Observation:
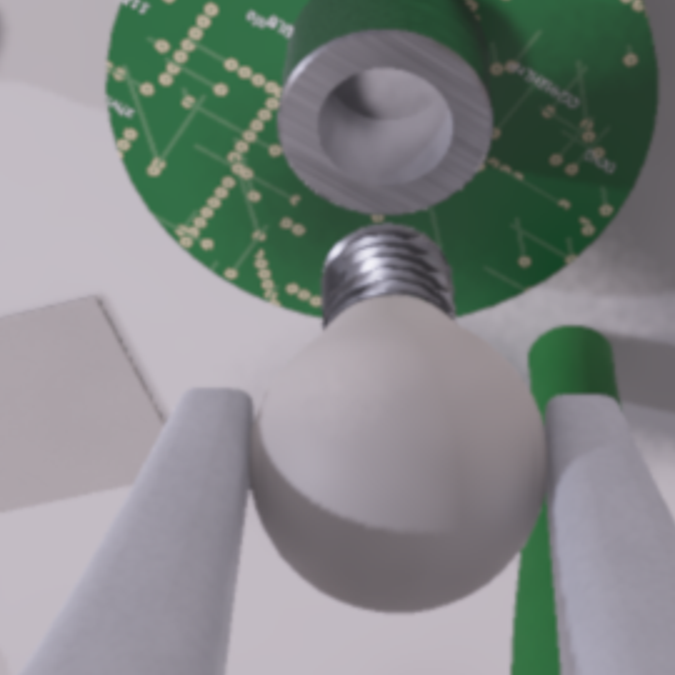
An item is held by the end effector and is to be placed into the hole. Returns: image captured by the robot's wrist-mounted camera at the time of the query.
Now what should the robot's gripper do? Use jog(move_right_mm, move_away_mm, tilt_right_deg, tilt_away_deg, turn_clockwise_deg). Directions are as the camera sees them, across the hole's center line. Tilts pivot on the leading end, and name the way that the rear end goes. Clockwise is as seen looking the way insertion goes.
jog(-0.7, -9.1, -3, 4, 0)

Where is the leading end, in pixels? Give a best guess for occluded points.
[386, 276]

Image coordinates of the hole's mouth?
[384, 128]

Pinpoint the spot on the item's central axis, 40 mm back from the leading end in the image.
[403, 536]

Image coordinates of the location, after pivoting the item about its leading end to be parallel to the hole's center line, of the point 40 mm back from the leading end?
[376, 558]

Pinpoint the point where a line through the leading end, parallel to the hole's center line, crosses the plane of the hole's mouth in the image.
[388, 197]

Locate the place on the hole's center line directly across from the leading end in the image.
[381, 204]
